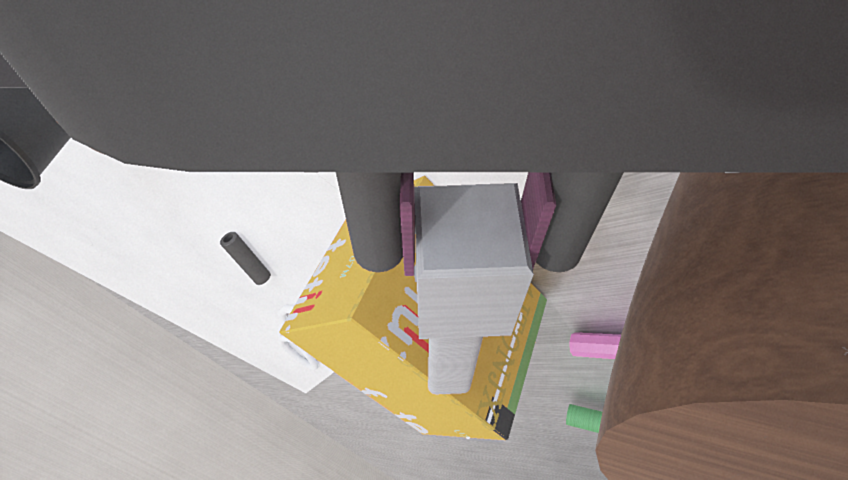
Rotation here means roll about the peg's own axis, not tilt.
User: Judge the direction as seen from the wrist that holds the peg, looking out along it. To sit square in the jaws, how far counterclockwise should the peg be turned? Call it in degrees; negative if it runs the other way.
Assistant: -3
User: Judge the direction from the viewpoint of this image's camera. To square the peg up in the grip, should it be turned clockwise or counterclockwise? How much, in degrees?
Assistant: clockwise, 3°
